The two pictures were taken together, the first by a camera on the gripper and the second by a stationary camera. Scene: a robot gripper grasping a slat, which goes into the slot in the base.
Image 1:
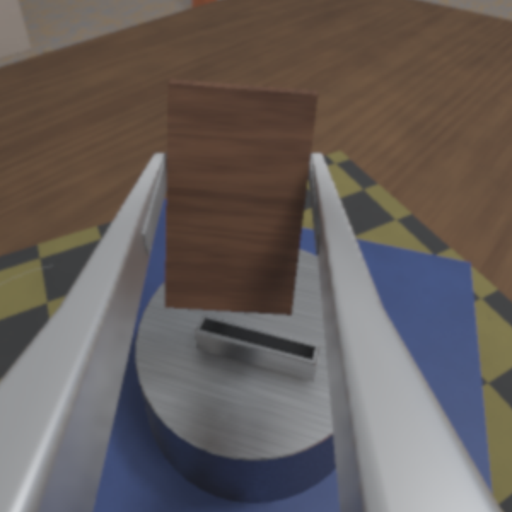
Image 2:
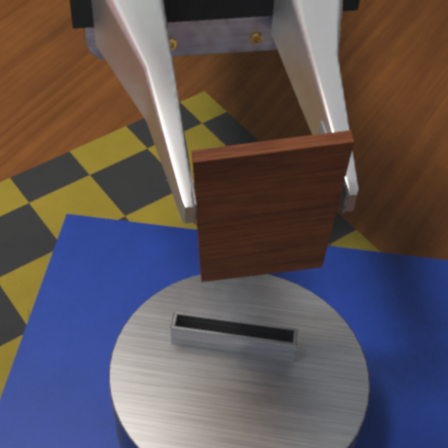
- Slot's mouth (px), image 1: (256, 338)
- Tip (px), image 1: (228, 308)
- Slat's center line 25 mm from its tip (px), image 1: (233, 241)
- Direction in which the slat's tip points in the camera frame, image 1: [-0.08, 0.94, 0.32]
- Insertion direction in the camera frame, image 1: [-0.02, 0.85, 0.53]
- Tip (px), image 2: (260, 270)
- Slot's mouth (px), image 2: (234, 328)
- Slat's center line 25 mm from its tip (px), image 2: (264, 235)
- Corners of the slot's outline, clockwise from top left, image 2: (177, 314), (294, 330), (293, 342), (174, 326)
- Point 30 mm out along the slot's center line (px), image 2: (238, 275)
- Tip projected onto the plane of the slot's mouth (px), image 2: (256, 312)
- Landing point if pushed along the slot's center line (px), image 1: (230, 353)

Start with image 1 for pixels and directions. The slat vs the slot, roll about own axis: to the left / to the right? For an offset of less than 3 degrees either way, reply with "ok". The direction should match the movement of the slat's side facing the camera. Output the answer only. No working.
Right

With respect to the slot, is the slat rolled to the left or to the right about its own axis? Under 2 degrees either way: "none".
Right

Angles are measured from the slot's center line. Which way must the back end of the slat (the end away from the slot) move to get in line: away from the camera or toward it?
Toward it

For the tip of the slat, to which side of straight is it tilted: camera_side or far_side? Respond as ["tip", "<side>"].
["tip", "camera_side"]

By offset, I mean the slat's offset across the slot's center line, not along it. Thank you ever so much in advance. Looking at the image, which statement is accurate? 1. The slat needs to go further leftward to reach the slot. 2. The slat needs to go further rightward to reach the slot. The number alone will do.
2

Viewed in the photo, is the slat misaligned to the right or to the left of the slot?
Left

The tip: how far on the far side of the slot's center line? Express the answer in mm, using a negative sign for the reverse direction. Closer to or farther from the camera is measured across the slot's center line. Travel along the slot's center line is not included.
-5.4

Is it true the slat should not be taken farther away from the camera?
No

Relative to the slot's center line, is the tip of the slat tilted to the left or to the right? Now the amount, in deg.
4.8 degrees left

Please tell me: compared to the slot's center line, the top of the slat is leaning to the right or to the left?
Right
